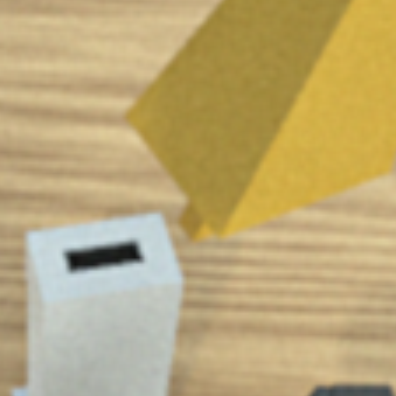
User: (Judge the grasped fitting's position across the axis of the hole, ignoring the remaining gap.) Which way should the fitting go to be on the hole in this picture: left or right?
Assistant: left
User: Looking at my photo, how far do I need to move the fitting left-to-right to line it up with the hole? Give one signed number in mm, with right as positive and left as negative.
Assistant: -12.6 mm
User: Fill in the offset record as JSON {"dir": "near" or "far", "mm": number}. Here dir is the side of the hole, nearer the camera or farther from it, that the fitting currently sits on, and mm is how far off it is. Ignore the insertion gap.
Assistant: {"dir": "near", "mm": 4.7}
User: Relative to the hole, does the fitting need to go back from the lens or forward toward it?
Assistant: Back from the lens, 4.7 mm.
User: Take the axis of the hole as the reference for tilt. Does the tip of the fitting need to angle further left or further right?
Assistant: Further right
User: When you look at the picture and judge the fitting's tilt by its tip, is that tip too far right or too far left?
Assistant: The tip is too far left.
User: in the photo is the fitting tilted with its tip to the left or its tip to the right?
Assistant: left
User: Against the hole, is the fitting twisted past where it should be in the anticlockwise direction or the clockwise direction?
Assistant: anticlockwise
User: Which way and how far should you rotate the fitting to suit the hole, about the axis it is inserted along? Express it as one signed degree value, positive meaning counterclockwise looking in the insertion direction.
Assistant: -22°
